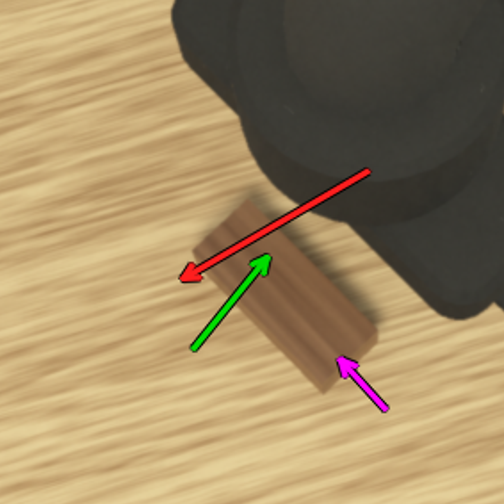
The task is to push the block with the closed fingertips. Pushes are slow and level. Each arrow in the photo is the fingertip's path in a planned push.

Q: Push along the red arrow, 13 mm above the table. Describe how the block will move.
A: It slides, and turns counterclockwise by about 55° (seen from above).

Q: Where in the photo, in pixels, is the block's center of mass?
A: (286, 297)

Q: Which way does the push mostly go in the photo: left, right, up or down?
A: left

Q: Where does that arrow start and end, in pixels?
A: From (367, 171) to (183, 278)
